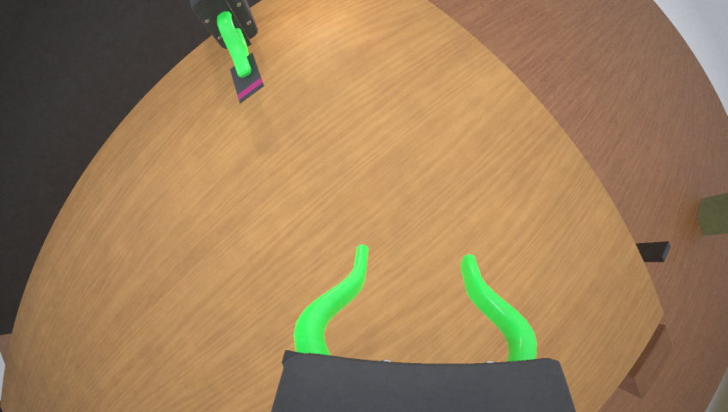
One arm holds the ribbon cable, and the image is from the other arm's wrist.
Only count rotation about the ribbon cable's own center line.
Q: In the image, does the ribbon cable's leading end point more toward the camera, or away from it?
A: Toward

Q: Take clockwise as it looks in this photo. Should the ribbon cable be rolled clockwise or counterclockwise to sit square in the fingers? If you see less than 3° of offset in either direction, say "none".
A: Clockwise
